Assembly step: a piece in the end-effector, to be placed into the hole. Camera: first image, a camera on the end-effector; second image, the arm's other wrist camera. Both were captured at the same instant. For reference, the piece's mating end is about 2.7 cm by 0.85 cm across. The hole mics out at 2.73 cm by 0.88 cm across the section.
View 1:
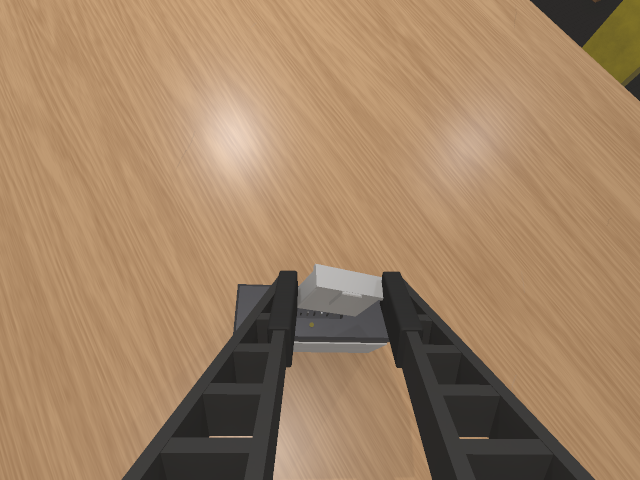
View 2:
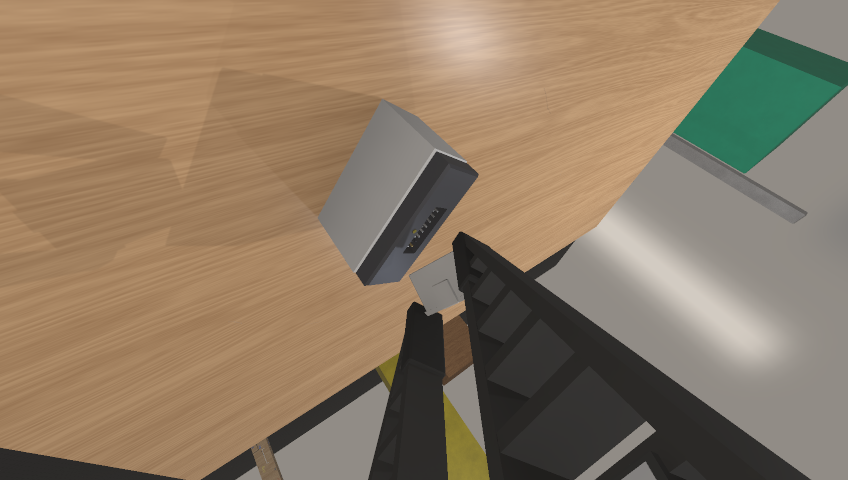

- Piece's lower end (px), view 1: [326, 302]
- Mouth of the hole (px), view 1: [311, 308]
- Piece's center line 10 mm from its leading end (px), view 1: [338, 292]
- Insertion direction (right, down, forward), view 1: [-0.10, 0.38, 0.92]
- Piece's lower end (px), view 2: [435, 260]
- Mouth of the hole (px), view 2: [424, 231]
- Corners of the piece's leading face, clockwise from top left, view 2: [407, 275], [455, 249], [464, 245], [417, 270]
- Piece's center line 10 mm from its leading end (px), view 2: [445, 281]
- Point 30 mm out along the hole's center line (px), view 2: [467, 281]
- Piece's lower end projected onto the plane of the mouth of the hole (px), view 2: [417, 239]
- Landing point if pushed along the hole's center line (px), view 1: [323, 309]

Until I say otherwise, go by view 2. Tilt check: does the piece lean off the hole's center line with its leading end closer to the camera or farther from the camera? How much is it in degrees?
21 deg closer

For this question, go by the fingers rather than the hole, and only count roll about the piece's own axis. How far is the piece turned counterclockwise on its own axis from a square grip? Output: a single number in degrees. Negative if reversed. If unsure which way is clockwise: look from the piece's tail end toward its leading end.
4

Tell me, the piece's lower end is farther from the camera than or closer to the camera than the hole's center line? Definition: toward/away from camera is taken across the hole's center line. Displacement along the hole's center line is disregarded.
Farther

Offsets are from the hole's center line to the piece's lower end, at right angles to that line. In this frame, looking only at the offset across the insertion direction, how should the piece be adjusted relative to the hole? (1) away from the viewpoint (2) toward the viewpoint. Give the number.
2

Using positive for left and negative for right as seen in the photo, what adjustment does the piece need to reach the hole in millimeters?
-5 mm

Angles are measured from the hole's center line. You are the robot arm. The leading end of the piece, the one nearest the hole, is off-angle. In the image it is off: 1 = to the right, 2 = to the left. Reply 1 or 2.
1

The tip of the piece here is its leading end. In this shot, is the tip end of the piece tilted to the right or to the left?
It's tilted to the right.

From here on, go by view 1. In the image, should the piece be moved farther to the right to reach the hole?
No

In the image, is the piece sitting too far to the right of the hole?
Yes
